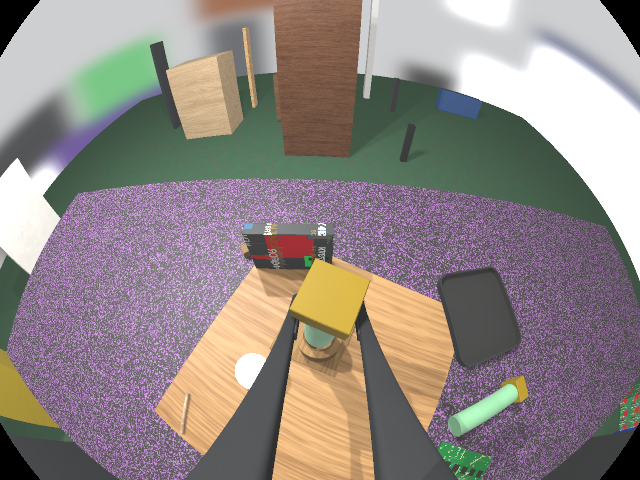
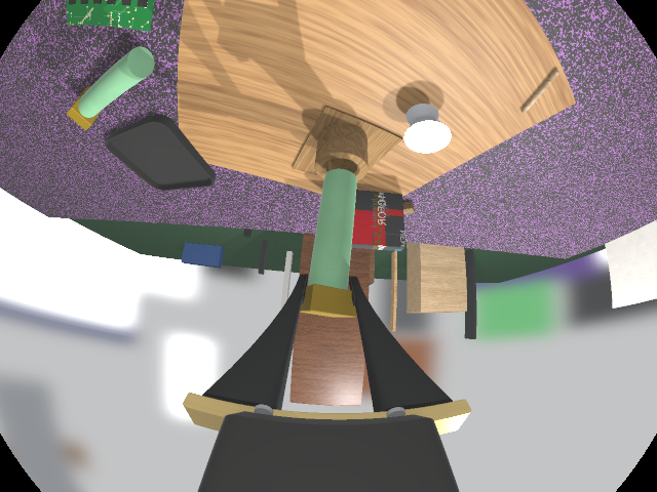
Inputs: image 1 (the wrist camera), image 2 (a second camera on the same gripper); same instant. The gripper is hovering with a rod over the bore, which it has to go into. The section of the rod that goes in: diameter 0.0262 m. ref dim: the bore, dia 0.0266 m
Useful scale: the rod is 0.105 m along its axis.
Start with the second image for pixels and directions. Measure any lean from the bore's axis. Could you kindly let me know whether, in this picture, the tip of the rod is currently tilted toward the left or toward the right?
The tip is tilted toward the right.

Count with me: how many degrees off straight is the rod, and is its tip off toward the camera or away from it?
3 degrees, away from the camera.

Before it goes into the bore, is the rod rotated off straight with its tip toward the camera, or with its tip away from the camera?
It's rotated with its tip away from the camera.
